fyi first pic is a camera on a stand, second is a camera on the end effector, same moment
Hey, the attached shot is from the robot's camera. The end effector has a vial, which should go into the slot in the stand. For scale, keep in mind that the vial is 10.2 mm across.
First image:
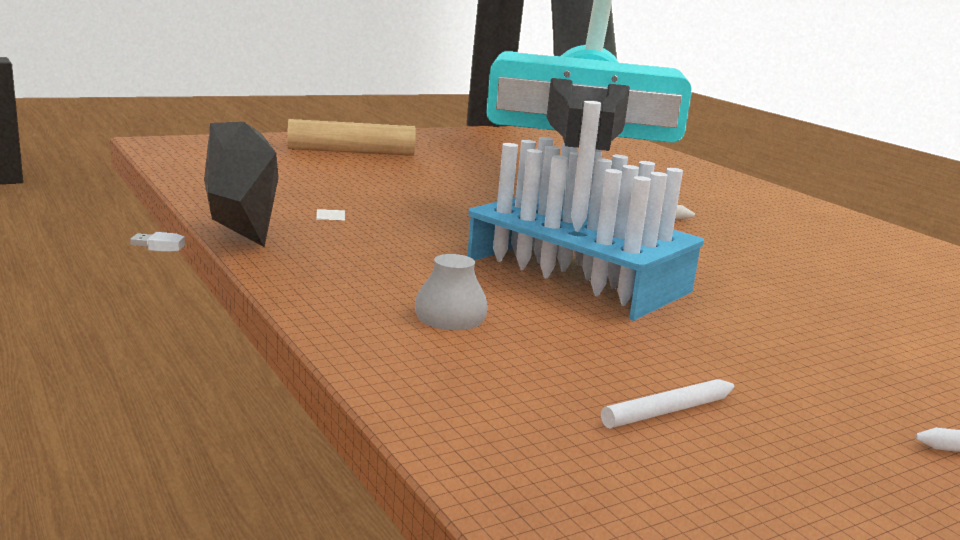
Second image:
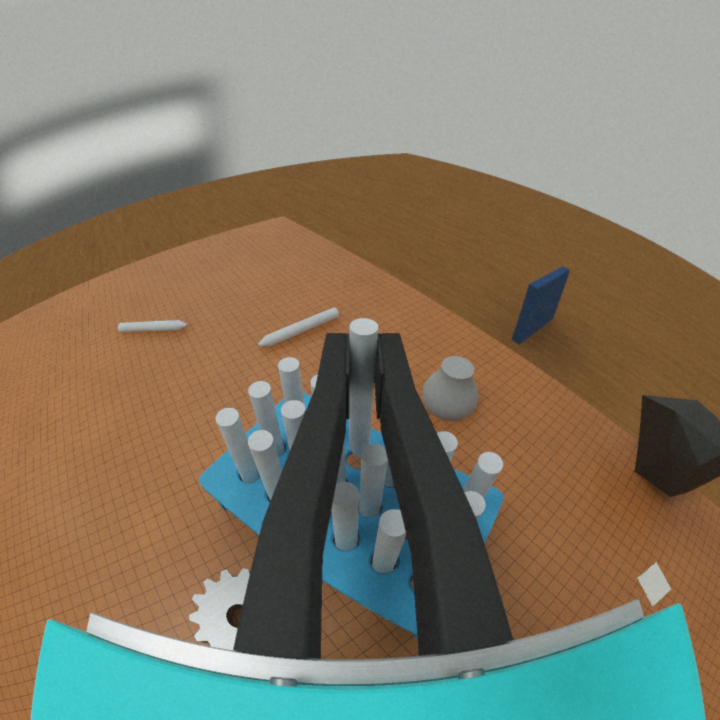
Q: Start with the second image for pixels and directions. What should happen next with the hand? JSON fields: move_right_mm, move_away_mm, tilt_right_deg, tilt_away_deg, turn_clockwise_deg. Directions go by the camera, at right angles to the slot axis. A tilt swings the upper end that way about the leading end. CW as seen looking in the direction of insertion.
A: {"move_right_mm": -0.6, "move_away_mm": -0.4, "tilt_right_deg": 0, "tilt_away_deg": 0, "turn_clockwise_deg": 0}
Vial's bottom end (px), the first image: (577, 230)
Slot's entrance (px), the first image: (577, 233)
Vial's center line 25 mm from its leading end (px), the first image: (581, 192)
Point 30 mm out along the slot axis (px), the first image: (583, 187)
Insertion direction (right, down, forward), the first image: [-0.09, 0.93, 0.35]
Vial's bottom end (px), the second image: (358, 455)
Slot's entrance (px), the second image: (357, 457)
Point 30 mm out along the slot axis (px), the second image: (358, 422)
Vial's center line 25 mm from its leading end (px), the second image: (360, 426)
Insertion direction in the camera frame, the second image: [-0.02, 0.76, 0.64]
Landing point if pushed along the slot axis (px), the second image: (358, 457)
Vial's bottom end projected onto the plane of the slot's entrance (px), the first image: (576, 233)
